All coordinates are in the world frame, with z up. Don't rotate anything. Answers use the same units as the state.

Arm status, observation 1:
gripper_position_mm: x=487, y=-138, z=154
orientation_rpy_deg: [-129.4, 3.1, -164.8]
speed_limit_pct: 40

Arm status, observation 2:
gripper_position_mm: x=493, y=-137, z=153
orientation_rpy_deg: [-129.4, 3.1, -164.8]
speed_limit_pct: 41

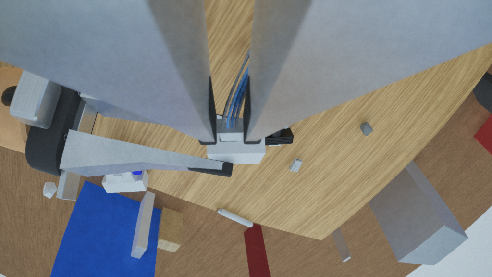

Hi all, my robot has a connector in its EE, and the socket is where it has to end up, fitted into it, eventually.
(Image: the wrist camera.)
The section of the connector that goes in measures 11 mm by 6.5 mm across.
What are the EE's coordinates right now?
x=493, y=-137, z=153
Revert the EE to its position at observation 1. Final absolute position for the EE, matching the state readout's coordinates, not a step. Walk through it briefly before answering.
Now at x=493, y=-137, z=153
Move by x=-6, y=-1, z=1
x: 493 - 6 = 487
y: -137 - 1 = -138
z: 153 + 1 = 154
Answer: x=487, y=-138, z=154
